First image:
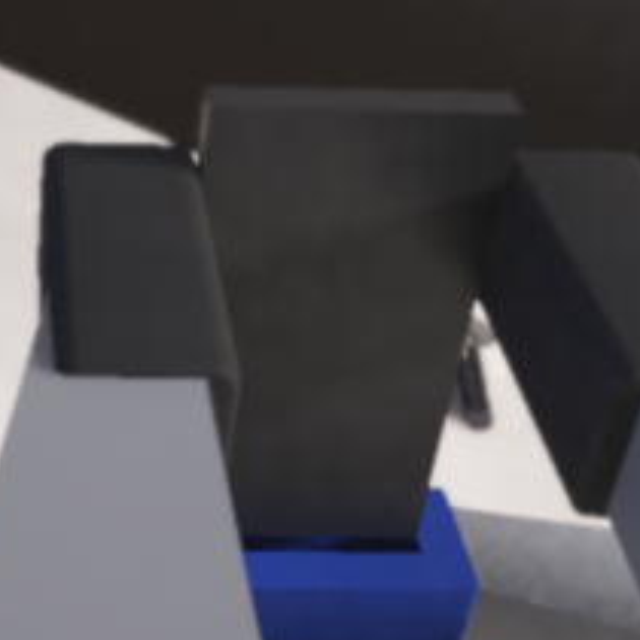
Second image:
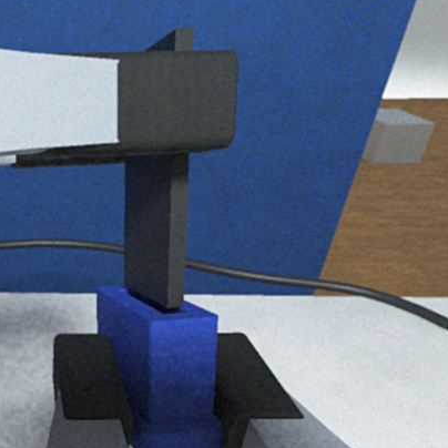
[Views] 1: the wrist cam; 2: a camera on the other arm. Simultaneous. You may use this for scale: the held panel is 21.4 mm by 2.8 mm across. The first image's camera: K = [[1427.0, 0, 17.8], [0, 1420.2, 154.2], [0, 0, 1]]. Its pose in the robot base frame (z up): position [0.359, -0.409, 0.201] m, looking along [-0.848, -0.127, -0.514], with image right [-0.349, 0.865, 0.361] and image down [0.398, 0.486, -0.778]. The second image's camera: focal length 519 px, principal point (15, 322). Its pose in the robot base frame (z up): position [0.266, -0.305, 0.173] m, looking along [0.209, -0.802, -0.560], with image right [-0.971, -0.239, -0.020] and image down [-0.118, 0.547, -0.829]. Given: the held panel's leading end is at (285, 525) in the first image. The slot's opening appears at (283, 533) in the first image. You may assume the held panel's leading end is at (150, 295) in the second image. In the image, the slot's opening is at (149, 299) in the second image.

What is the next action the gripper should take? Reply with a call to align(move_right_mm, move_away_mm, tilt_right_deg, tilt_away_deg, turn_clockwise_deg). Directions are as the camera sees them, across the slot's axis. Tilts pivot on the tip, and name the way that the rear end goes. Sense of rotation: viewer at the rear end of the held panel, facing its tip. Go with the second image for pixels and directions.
align(-0.3, 0.0, 0, 0, 0)
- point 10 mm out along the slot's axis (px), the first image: (299, 446)
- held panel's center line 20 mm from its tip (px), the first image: (319, 341)
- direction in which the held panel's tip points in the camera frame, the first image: [-0.03, 0.85, 0.53]
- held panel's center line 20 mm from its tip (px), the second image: (152, 183)
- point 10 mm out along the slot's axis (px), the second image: (149, 245)
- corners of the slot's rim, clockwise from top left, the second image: (118, 289), (137, 287), (186, 312), (163, 314)
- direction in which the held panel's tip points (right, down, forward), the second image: [0.04, 0.97, 0.25]
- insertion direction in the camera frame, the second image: [0.05, 0.97, 0.25]
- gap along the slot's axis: 0.8 mm
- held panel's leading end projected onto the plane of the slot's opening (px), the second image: (150, 299)
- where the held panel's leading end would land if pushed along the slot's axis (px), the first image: (284, 531)
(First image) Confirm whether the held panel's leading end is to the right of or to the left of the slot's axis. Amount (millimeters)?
0.1 mm right
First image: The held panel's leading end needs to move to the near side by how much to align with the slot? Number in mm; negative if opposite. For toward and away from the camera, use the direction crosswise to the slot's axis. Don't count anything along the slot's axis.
0.3
